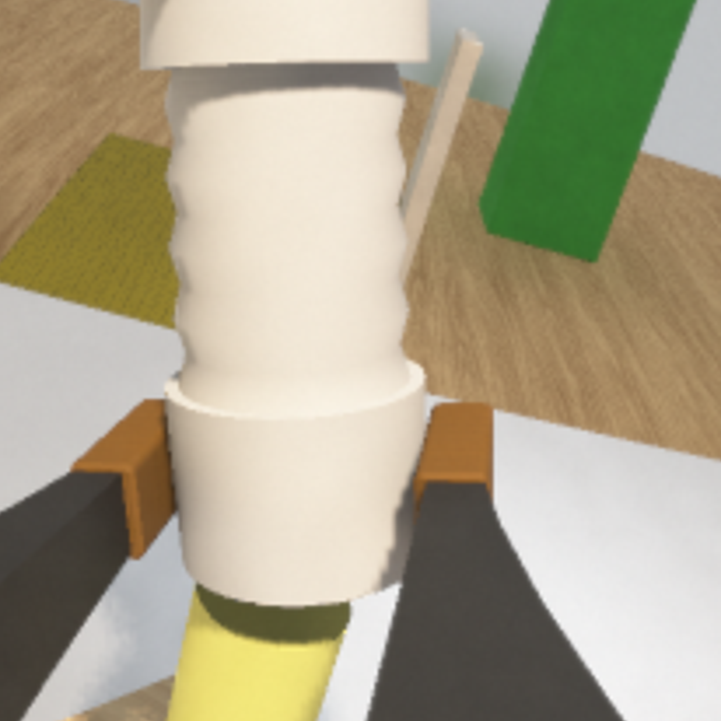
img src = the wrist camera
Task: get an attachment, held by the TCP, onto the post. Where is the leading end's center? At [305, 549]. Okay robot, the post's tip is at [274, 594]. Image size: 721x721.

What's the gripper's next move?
Tilt the attachment's upper end 18 degrees to the right and 10 degrees toward the viewer, pivoting on its leading end. Shift the attachment 2.1 mm to the left and 0.6 mm away from the viewer. Then guide it straight on.
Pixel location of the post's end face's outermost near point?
[259, 645]
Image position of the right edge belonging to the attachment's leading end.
[429, 548]
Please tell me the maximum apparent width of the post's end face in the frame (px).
160 px
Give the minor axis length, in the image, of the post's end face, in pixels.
100 px
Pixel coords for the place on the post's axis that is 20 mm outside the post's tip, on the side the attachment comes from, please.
[312, 460]
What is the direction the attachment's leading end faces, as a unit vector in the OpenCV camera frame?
[0.00, 0.98, 0.19]
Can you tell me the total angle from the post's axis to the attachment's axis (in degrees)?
21 degrees
